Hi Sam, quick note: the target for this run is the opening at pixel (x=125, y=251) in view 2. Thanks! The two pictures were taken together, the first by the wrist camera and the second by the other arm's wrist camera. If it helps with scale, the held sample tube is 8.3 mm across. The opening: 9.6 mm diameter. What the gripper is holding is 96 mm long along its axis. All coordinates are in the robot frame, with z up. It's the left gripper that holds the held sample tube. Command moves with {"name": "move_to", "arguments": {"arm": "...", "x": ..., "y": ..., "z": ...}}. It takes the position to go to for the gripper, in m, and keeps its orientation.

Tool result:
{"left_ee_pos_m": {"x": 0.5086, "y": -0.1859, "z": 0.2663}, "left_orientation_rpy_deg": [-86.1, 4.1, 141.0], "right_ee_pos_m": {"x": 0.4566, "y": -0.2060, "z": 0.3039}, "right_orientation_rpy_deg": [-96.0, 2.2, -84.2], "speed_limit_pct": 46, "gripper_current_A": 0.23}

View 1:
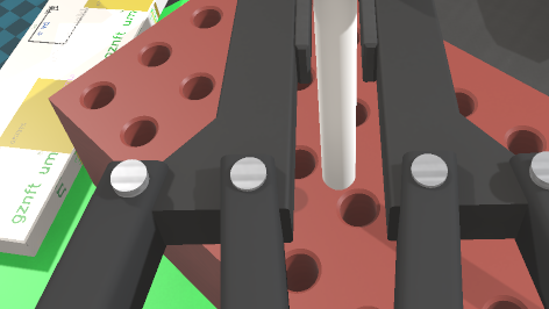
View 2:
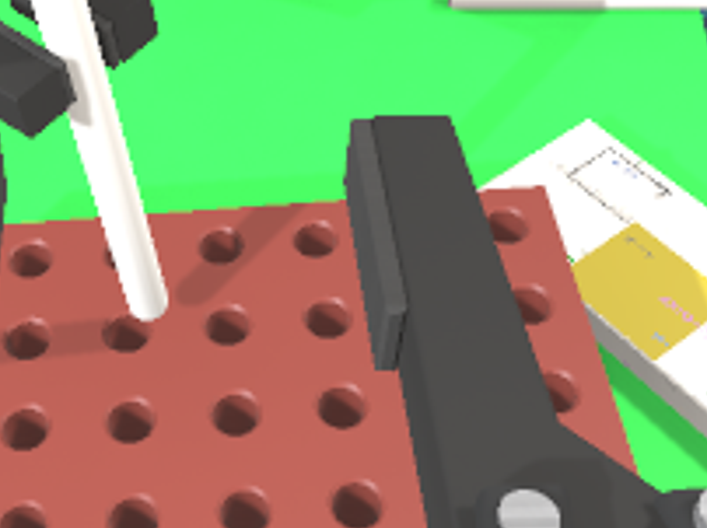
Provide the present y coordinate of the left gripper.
-0.1859 m
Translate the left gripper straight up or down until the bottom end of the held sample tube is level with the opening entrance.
{"name": "move_to", "arguments": {"arm": "left", "x": 0.5086, "y": -0.1859, "z": 0.2574}}
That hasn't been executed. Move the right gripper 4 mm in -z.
{"name": "move_to", "arguments": {"arm": "right", "x": 0.4566, "y": -0.2060, "z": 0.2999}}
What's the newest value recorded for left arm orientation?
[-86.1, 4.1, 141.0]
